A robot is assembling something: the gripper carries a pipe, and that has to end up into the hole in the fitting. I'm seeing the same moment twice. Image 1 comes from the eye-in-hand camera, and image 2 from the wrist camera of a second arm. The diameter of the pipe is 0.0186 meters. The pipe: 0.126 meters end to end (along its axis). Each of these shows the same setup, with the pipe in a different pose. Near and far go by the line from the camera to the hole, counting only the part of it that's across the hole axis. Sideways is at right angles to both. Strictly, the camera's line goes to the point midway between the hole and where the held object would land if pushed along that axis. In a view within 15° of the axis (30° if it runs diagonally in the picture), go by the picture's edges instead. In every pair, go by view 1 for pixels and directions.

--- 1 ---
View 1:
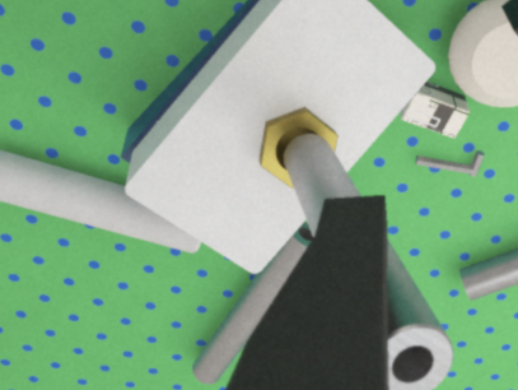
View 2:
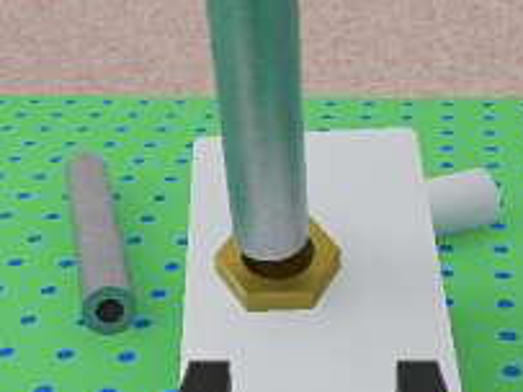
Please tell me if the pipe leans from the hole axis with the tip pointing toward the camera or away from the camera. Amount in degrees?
0°
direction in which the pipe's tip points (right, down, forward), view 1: [-0.28, -0.33, 0.90]

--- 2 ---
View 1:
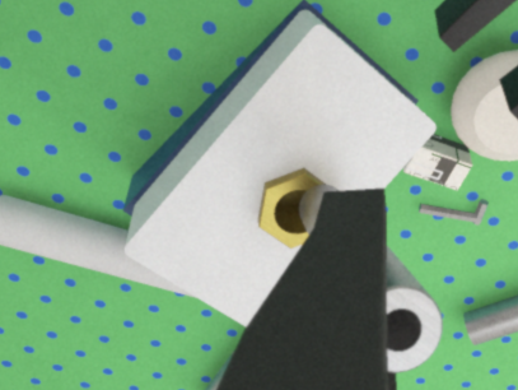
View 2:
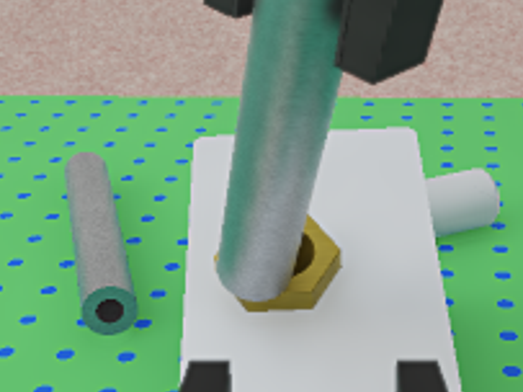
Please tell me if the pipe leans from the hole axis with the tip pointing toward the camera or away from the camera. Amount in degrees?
away, 13°
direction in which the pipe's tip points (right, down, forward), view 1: [-0.22, -0.11, 0.97]

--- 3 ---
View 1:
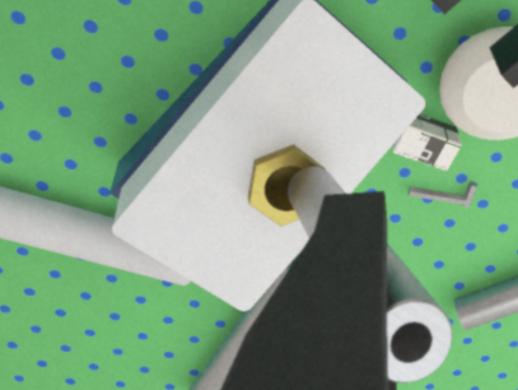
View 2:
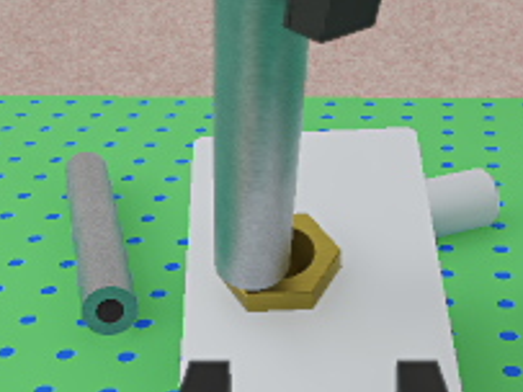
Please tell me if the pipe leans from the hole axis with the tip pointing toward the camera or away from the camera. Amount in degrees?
away, 7°
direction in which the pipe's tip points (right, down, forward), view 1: [-0.27, -0.19, 0.94]

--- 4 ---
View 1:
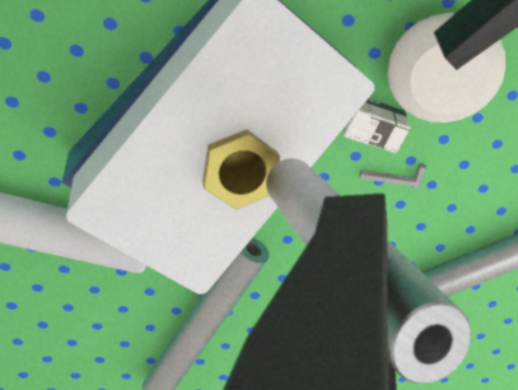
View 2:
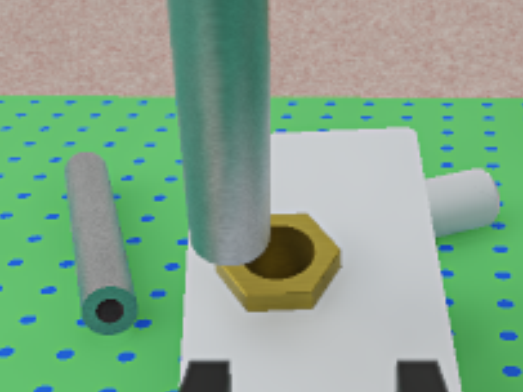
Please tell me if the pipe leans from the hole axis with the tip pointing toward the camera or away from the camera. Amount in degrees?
away, 5°
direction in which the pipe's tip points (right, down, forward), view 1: [-0.37, -0.22, 0.90]
